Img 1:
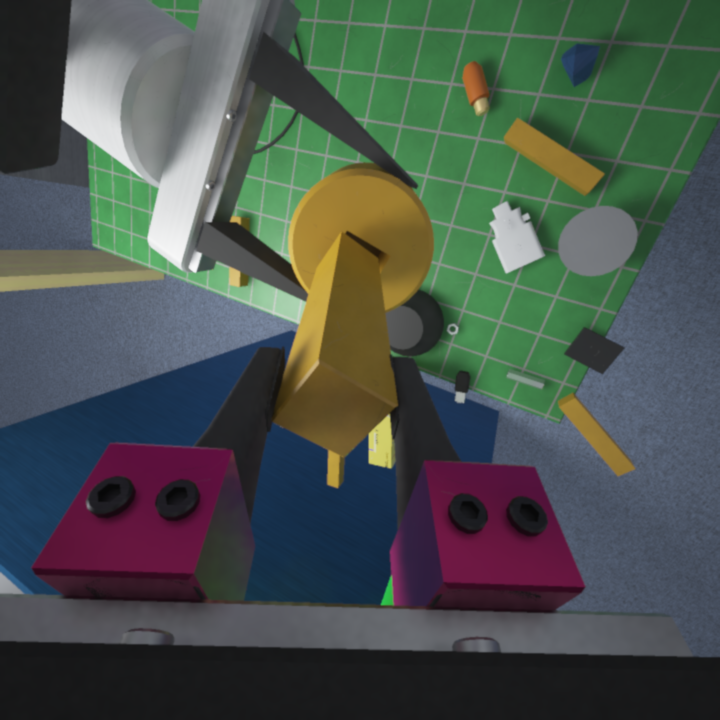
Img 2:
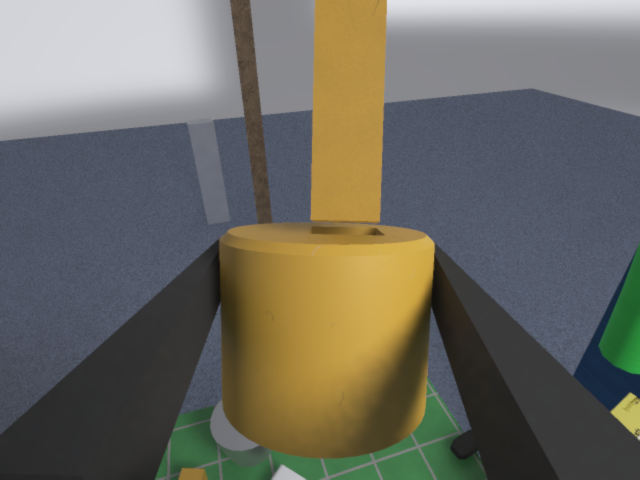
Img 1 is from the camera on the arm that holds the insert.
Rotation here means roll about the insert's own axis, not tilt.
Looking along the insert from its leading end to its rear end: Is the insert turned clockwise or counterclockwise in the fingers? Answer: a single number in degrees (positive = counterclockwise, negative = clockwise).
31

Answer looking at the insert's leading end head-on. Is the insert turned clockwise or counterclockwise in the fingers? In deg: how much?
31° counterclockwise

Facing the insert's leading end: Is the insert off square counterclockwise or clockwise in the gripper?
Counterclockwise
